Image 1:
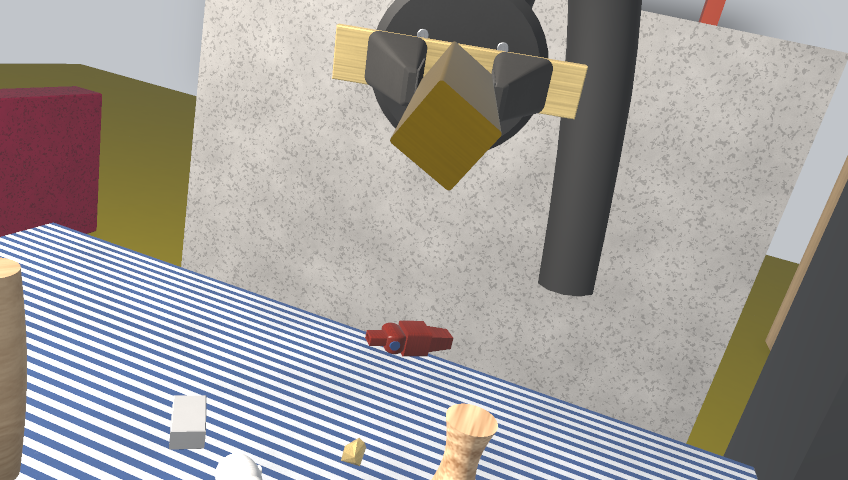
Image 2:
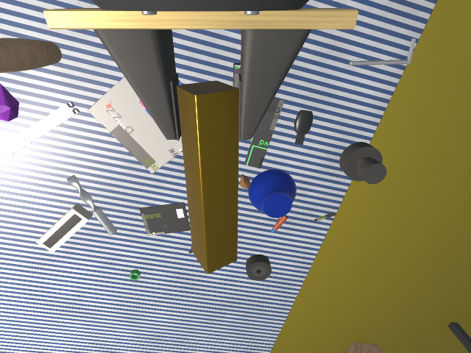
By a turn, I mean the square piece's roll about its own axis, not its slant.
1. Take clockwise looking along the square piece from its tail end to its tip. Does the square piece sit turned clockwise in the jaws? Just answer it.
no
